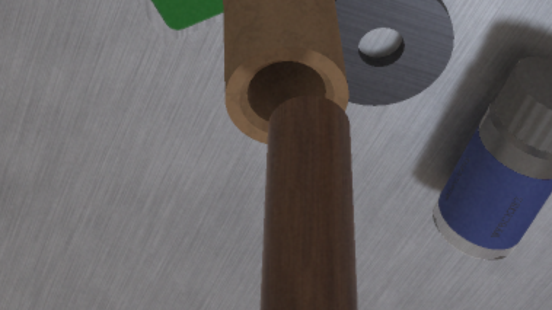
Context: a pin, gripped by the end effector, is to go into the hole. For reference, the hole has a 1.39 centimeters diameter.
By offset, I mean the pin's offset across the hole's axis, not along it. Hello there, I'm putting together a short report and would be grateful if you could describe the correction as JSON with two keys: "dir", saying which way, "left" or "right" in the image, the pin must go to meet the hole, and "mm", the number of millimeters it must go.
{"dir": "left", "mm": 3.3}
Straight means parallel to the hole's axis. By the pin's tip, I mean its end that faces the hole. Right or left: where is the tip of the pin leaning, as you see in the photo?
right
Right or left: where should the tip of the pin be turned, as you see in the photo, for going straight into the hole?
left
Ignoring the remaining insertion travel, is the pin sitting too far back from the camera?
No.
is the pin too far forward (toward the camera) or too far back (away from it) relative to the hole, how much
too far forward, 3.7 mm
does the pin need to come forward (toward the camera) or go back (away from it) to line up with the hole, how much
back, 3.7 mm
